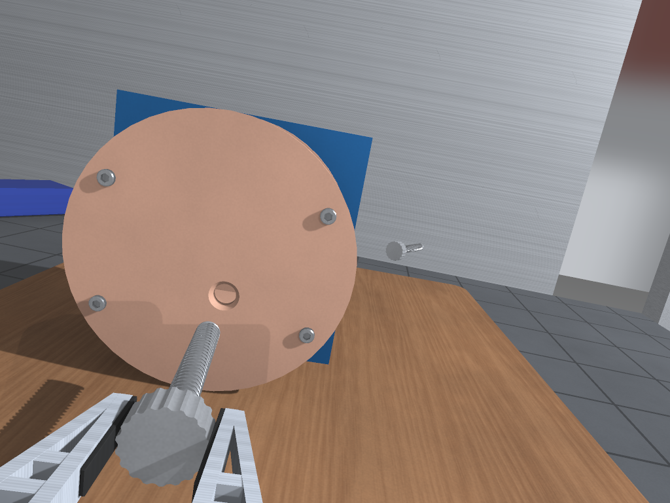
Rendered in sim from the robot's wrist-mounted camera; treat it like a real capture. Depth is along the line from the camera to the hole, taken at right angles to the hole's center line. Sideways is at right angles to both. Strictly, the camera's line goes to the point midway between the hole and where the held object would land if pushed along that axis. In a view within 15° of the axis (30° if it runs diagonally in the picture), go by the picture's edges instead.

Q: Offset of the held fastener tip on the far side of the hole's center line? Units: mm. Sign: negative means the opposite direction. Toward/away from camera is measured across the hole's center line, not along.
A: 5.5

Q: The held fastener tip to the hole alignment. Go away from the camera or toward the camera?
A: Toward

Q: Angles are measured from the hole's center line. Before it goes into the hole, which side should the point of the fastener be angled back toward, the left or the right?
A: It should be angled back toward the right.

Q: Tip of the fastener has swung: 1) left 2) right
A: 1
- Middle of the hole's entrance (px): (223,296)
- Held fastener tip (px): (208,331)
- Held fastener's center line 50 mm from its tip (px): (171,426)
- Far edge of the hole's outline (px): (218,305)
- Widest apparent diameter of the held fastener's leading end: 24 px
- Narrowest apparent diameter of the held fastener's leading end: 21 px
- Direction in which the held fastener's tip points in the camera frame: [-0.10, -0.26, 0.96]
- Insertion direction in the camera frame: [-0.04, -0.24, 0.97]
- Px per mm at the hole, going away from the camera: 2.6
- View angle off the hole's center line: 22°
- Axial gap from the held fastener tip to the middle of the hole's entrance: 19.6 mm
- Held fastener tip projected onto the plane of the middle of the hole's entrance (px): (220,310)
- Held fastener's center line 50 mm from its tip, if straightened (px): (156,423)
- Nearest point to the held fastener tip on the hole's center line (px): (212,315)
